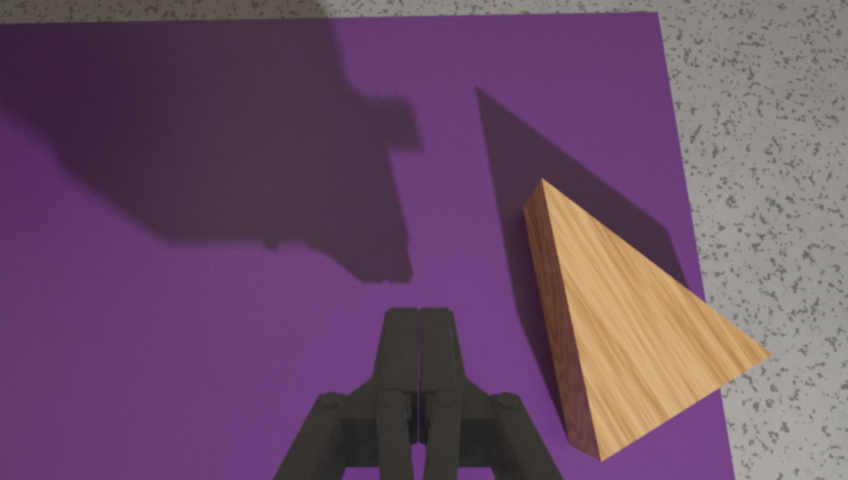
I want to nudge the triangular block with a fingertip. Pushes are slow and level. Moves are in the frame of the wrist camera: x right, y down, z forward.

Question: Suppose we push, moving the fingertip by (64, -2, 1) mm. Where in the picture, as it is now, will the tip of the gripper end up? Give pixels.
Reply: (612, 327)

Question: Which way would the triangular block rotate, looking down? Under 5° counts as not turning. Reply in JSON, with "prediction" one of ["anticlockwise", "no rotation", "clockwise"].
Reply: {"prediction": "no rotation"}
